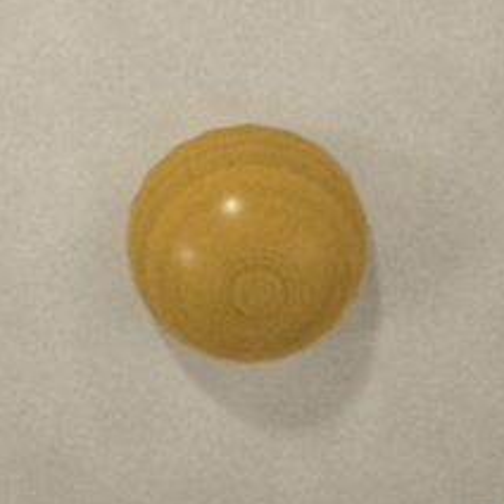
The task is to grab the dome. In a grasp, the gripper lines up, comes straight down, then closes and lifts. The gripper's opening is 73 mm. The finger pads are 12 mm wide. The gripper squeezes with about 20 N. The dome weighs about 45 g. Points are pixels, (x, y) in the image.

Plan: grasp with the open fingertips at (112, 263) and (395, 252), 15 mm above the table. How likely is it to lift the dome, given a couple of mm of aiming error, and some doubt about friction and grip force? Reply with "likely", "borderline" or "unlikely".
borderline
